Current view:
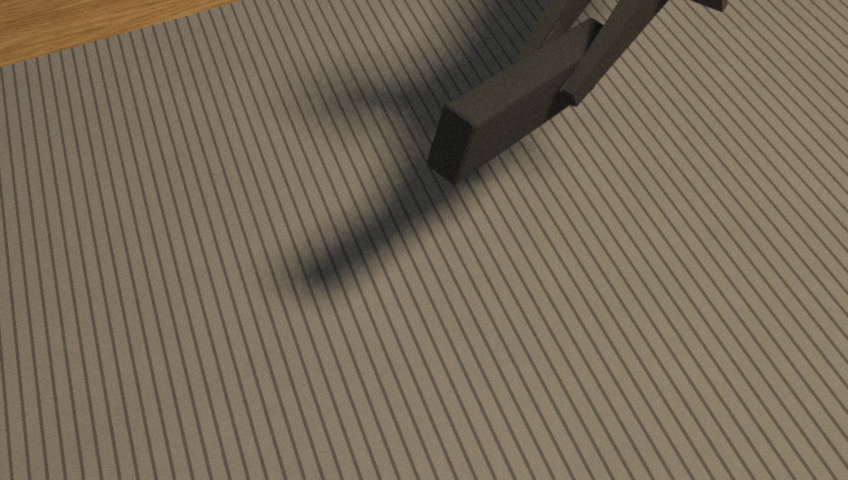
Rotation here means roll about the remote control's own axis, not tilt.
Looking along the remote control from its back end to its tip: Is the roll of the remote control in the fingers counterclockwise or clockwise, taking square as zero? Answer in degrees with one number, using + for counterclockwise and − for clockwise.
11

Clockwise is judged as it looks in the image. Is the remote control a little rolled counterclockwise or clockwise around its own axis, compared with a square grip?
clockwise

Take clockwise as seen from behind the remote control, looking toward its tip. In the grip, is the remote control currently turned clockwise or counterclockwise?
counterclockwise

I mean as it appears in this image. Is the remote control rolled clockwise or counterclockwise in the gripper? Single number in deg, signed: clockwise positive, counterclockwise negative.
11
